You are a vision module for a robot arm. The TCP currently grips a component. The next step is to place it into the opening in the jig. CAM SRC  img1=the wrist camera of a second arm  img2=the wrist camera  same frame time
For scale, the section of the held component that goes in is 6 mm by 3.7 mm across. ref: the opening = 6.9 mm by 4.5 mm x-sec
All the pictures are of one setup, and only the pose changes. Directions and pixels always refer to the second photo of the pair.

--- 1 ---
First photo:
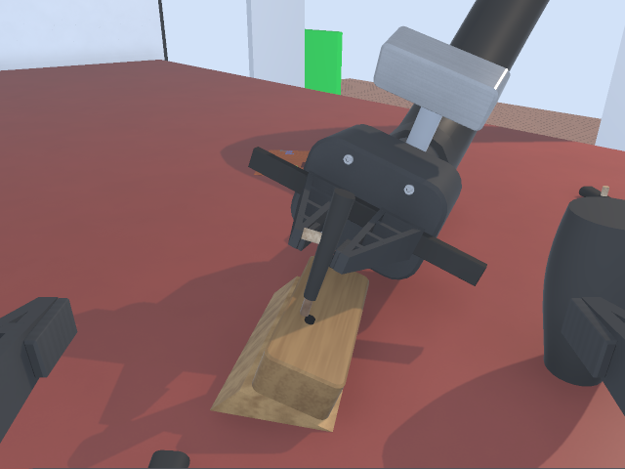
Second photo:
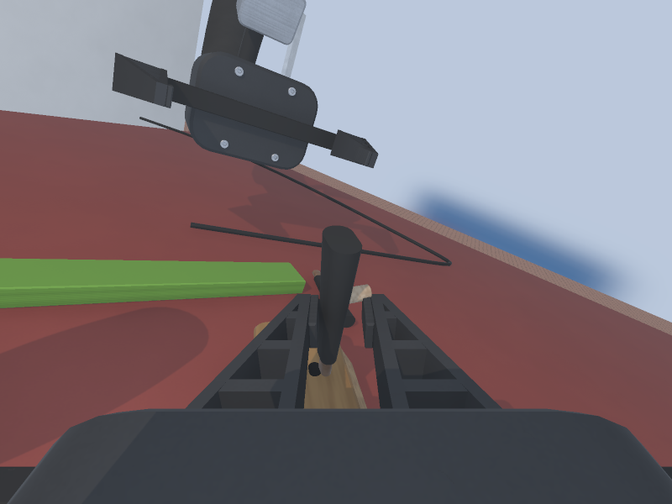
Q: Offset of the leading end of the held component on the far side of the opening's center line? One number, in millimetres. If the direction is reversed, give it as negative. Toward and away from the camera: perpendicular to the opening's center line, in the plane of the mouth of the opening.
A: -1.1
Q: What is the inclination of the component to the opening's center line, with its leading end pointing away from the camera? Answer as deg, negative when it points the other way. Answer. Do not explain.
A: 9
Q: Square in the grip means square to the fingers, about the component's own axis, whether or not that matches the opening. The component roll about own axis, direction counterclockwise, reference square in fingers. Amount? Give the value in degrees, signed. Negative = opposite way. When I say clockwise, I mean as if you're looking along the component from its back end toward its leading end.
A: 20
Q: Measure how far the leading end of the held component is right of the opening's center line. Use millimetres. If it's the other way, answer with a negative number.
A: 3.6
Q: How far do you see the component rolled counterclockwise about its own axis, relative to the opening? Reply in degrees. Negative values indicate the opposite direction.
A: 8
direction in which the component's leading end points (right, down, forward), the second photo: [-0.10, 0.81, 0.58]

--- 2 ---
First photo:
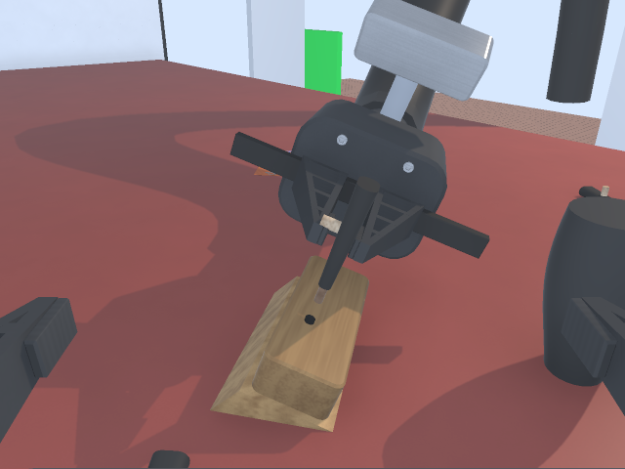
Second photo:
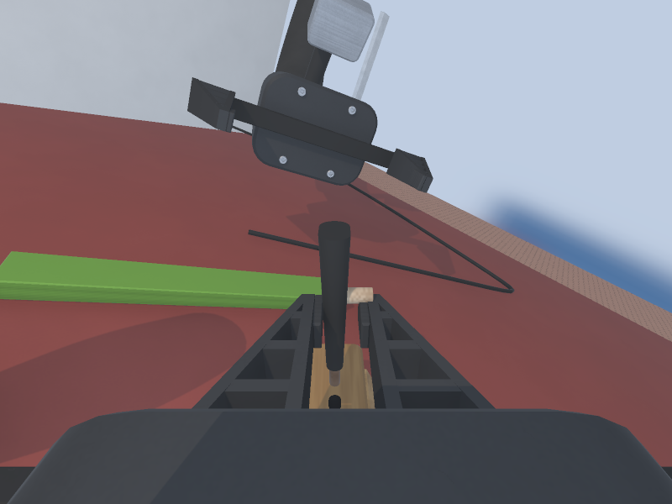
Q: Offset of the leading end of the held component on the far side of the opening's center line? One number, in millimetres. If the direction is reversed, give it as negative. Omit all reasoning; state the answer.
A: 0.0
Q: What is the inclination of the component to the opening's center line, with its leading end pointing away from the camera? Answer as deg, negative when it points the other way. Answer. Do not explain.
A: 0
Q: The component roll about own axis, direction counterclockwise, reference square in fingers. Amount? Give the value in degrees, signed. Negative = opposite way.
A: 0
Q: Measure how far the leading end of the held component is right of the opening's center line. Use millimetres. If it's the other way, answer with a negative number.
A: 0.0
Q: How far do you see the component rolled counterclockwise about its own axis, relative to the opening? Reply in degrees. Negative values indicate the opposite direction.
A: 0
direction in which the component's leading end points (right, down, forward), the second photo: [0.00, 0.89, 0.45]

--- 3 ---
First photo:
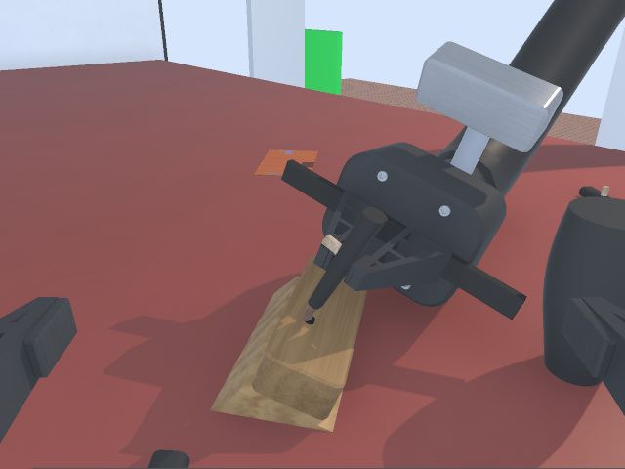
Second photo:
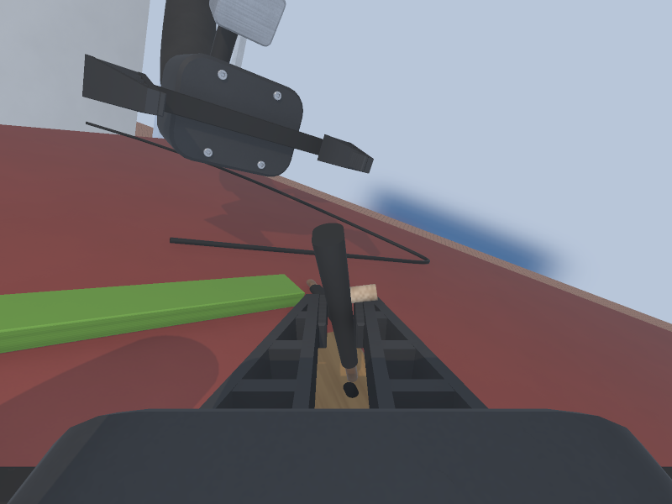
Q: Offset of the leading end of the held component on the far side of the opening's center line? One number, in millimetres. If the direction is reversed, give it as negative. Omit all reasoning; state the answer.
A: 3.8
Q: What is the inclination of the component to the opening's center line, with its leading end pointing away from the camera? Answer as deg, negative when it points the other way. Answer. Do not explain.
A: 4
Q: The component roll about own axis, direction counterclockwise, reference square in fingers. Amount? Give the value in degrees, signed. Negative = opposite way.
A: 1
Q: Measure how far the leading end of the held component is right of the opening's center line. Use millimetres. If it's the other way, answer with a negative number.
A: 0.4
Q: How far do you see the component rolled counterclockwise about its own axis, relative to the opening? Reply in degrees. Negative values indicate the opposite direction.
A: -19
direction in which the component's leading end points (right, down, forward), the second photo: [0.14, 0.86, 0.50]

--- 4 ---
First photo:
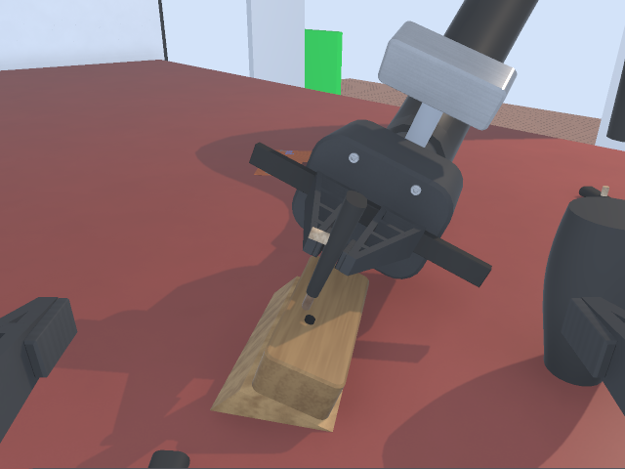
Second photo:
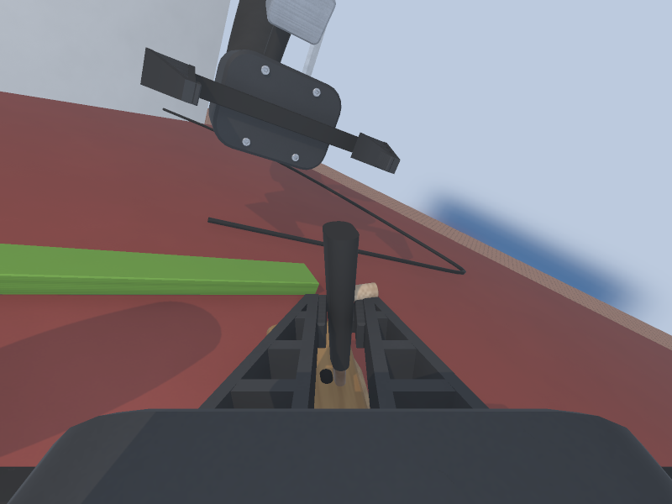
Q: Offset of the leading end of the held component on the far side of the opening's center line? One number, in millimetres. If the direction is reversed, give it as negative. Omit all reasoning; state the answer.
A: -3.7
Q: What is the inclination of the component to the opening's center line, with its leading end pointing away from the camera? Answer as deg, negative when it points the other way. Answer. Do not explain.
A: 0
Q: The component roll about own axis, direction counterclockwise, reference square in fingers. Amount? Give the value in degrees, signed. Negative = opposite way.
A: 14
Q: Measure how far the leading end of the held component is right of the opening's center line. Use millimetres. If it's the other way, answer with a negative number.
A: 4.7
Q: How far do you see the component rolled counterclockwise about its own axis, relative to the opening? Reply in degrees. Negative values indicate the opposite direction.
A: 5
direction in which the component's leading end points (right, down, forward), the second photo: [0.00, 0.89, 0.45]

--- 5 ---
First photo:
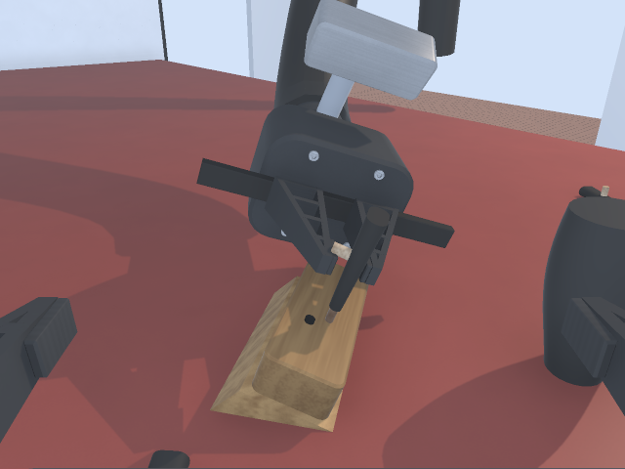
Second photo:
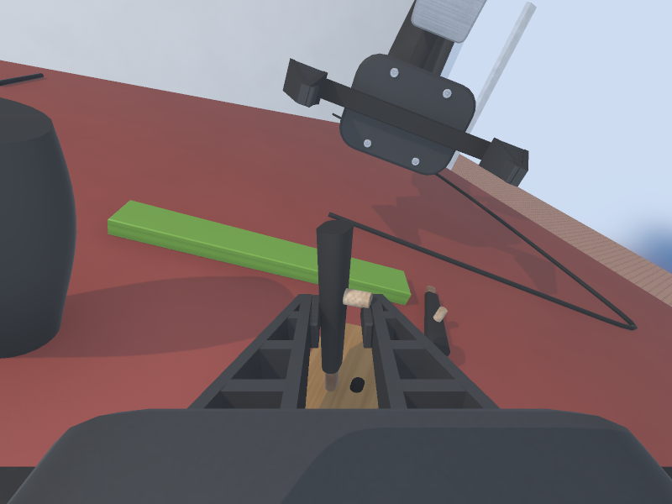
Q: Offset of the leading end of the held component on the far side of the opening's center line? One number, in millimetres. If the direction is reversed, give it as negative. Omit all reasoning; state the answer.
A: -1.8
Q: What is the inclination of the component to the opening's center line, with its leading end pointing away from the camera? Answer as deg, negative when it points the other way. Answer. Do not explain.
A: -5
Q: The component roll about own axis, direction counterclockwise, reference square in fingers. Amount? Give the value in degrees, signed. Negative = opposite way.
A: -19
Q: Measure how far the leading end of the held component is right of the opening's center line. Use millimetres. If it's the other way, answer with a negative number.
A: -8.7
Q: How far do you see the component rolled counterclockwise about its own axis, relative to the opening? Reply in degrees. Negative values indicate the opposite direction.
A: 0
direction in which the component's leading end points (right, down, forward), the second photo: [-0.02, 0.93, 0.37]
